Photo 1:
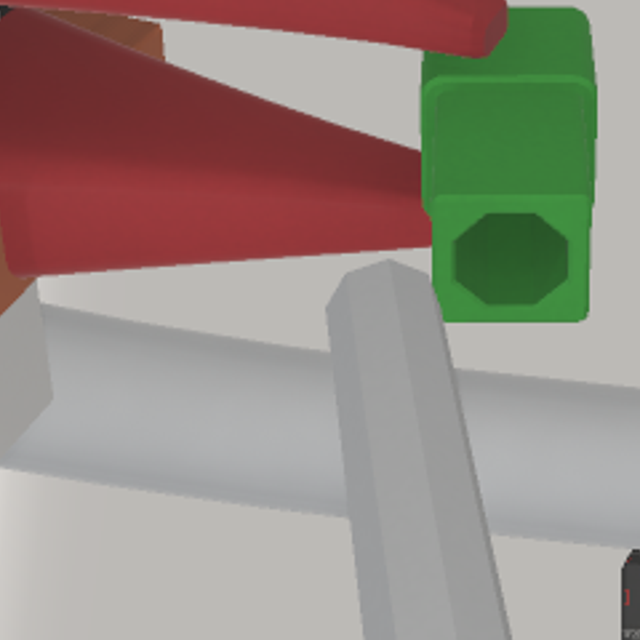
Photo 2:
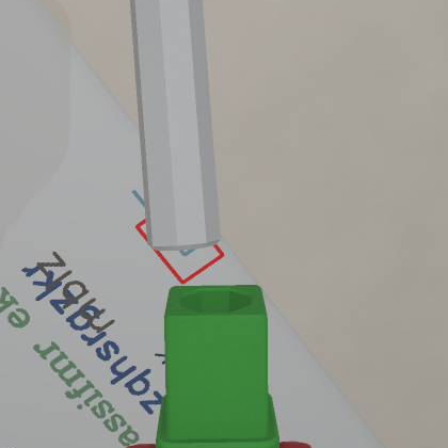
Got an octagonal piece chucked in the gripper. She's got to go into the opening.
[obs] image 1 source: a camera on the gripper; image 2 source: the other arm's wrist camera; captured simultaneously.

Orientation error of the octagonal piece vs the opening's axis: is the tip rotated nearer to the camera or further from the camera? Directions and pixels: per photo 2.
nearer

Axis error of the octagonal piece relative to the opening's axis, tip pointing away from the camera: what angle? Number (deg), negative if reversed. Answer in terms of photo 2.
-9

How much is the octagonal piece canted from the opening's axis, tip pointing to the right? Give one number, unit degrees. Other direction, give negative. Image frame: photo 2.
3

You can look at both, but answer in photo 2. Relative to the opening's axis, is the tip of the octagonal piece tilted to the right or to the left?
right

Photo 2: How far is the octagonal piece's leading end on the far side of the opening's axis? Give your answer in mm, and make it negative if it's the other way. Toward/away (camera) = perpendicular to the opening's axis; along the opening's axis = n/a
-10.6

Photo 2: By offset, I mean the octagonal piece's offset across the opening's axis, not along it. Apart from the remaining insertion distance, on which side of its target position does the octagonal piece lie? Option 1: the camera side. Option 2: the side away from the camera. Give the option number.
1

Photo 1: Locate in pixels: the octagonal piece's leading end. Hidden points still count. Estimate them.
(382, 303)

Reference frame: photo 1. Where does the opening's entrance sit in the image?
(511, 262)

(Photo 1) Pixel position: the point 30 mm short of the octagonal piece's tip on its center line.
(425, 563)

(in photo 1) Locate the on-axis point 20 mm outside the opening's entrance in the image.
(514, 420)

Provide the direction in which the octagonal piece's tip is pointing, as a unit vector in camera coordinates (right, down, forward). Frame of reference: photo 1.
[-0.16, -0.40, 0.90]

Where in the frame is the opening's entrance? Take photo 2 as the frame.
(215, 299)

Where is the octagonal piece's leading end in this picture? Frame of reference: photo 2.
(184, 246)

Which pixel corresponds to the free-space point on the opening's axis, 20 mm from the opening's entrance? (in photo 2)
(213, 160)

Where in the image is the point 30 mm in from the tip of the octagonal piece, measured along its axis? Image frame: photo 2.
(166, 13)

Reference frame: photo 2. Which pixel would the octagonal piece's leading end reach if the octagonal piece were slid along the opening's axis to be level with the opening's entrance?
(185, 326)

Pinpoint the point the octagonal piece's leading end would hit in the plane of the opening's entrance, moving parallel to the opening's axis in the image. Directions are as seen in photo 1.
(388, 227)

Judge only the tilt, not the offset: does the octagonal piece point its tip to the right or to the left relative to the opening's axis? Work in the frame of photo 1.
left
